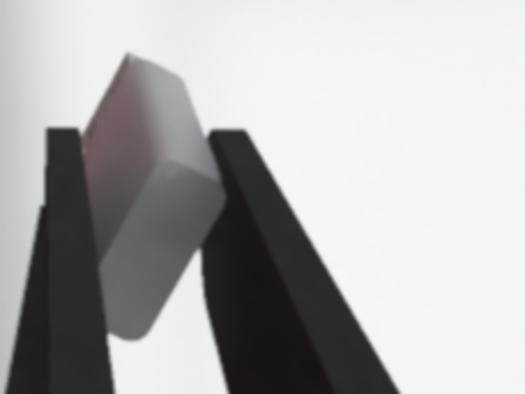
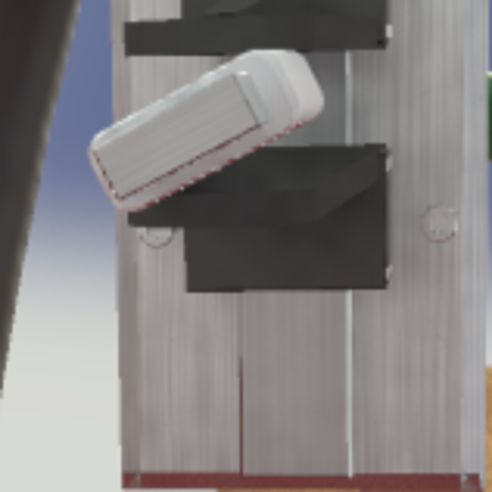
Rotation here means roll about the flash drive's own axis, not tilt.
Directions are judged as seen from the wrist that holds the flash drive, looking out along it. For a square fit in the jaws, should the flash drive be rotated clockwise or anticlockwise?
anticlockwise
